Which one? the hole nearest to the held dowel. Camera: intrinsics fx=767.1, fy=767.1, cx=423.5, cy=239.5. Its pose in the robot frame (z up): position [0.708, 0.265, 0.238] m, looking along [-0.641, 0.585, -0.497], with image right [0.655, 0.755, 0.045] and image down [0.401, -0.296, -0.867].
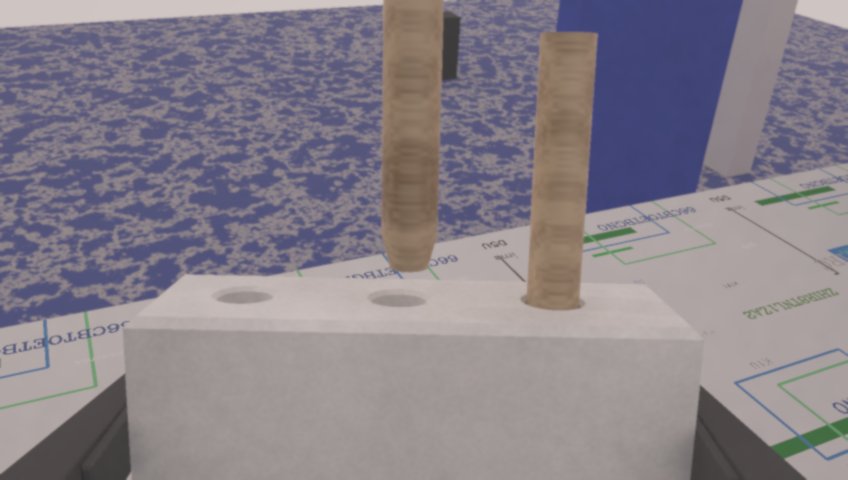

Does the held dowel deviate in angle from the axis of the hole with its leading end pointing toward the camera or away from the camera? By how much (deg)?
2° away
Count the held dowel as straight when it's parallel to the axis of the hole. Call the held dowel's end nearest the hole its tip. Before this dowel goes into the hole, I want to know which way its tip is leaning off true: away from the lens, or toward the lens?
Away from the lens
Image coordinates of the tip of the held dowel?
[408, 266]
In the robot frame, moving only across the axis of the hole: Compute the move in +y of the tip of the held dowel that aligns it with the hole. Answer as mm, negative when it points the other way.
2.2
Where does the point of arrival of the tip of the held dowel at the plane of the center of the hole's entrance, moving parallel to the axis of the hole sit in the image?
[408, 307]
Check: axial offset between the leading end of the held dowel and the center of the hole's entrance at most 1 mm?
No
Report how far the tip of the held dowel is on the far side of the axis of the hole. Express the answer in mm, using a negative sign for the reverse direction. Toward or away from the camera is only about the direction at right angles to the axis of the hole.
-5.3
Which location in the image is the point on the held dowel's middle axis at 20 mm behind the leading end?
[411, 130]
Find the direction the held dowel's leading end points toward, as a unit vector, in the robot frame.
[0.22, -0.16, -0.96]
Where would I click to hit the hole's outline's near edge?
[398, 305]
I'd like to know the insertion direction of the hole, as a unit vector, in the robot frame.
[0.25, -0.19, -0.95]
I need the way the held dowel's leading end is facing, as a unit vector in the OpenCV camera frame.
[-0.02, 0.97, 0.24]
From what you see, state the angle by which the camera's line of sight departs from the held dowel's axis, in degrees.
74
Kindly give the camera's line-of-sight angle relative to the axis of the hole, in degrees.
74
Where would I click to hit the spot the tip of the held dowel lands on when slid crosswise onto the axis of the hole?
[399, 258]
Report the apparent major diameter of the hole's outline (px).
55
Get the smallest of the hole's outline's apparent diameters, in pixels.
15
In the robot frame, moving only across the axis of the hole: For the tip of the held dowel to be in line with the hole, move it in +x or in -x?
-x
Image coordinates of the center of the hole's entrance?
[399, 297]
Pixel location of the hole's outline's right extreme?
[427, 298]
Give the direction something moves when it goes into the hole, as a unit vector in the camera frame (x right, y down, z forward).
[-0.02, 0.98, 0.20]
